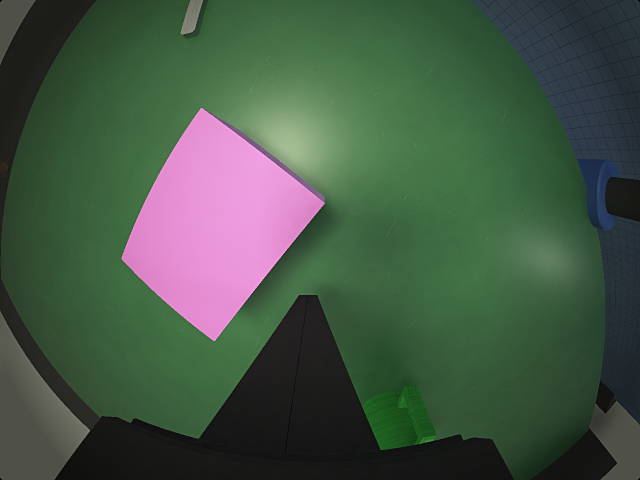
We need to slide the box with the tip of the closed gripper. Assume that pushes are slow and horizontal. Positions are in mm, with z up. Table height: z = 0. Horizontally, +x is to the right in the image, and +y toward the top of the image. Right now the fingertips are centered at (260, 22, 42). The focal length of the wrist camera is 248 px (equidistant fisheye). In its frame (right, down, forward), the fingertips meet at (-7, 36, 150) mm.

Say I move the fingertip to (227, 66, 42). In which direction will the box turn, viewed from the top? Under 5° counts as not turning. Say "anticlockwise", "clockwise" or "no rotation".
anticlockwise
